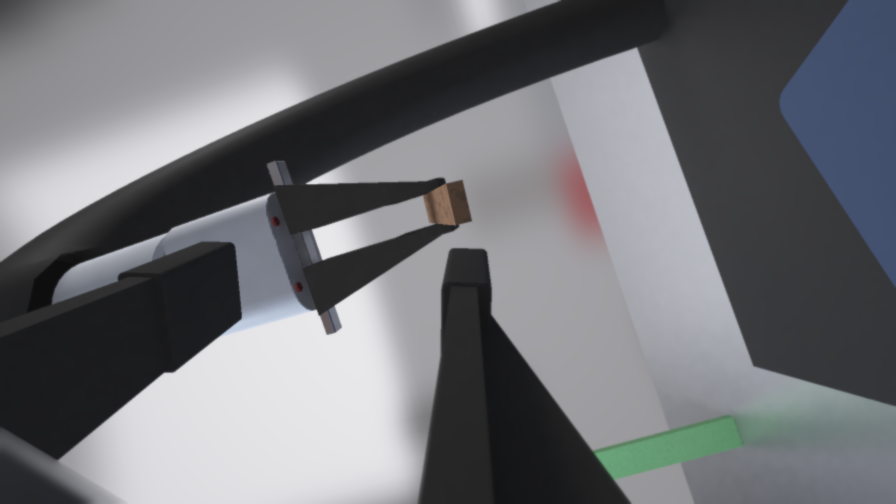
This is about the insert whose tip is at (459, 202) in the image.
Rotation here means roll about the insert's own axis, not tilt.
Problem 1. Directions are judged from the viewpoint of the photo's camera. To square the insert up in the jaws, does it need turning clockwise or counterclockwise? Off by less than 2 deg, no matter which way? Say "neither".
counterclockwise
